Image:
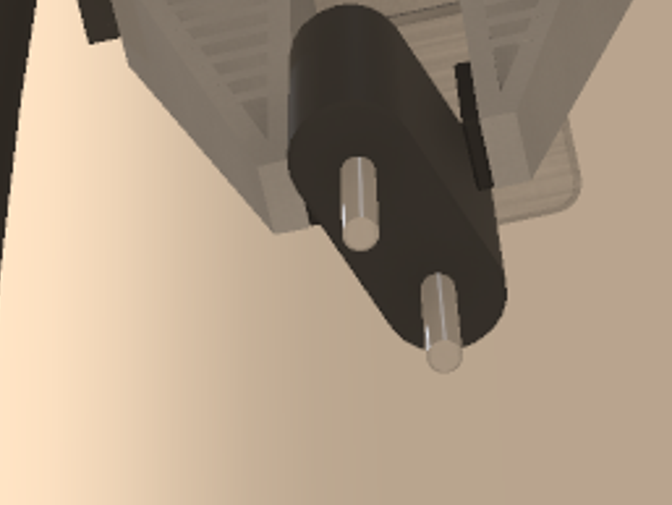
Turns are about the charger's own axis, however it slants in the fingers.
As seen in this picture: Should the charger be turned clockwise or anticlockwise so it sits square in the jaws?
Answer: clockwise

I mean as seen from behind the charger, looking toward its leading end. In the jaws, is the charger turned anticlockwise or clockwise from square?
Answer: clockwise

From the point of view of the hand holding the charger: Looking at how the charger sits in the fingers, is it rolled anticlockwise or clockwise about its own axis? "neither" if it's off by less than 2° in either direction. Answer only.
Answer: clockwise
